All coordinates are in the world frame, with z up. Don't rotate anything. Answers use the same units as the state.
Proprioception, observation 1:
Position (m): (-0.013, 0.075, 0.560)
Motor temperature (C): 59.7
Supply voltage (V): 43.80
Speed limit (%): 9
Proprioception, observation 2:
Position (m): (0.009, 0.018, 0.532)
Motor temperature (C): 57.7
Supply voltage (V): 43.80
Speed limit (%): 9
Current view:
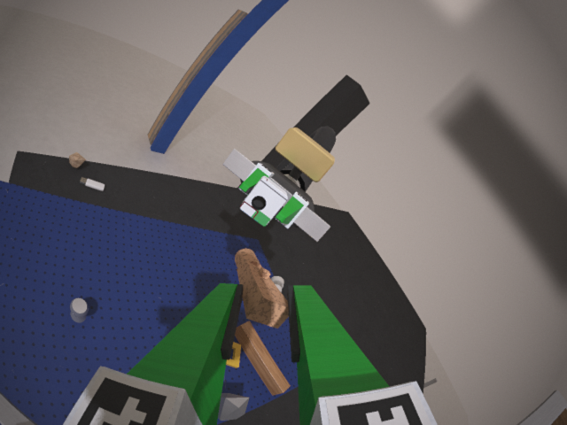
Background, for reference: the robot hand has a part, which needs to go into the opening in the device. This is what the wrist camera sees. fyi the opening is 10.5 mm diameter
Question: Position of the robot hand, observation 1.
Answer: (-0.013, 0.075, 0.560)
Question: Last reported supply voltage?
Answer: 43.80 V
